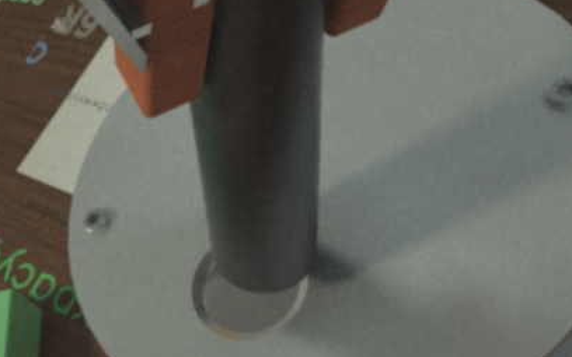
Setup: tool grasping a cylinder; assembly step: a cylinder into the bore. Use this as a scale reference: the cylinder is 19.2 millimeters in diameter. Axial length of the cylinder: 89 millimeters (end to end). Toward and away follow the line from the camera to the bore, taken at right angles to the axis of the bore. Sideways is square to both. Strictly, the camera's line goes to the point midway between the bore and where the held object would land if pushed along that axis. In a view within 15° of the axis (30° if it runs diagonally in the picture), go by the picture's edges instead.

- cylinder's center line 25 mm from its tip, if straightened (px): (213, 179)
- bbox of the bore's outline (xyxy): [200, 237, 298, 330]
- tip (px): (263, 248)
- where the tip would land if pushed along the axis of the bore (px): (275, 265)
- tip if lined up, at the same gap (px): (234, 266)
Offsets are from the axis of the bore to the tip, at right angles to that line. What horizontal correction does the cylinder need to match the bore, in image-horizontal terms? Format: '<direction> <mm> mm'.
left 6.3 mm
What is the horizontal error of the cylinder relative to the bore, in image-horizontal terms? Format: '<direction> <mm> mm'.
right 6.3 mm
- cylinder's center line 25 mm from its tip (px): (258, 163)
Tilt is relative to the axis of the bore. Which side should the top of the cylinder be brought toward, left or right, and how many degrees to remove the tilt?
Left, 17°
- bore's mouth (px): (247, 282)
